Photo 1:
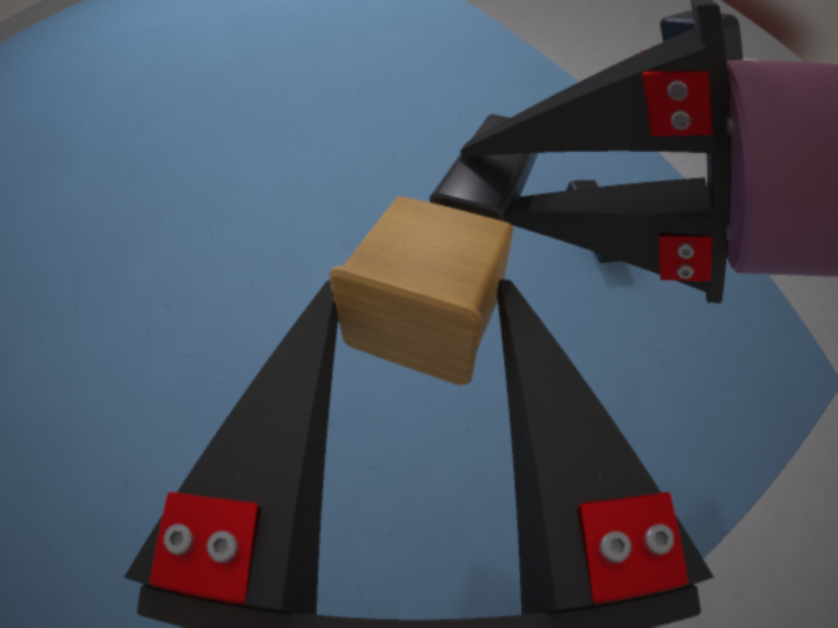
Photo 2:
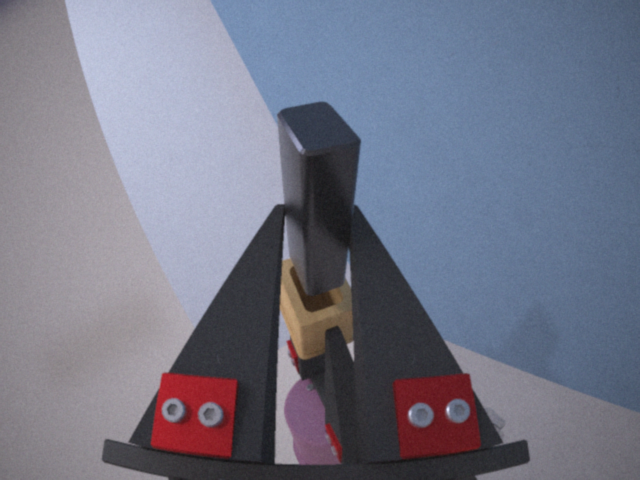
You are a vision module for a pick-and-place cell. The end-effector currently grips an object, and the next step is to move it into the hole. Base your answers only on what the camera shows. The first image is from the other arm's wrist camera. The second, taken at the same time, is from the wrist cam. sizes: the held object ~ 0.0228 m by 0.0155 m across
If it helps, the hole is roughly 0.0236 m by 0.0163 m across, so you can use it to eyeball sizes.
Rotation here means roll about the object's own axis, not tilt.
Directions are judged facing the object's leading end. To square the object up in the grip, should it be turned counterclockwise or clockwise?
counterclockwise

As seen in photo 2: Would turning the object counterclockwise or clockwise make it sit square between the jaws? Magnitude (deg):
clockwise, 22 degrees

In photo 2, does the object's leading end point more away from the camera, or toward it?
away
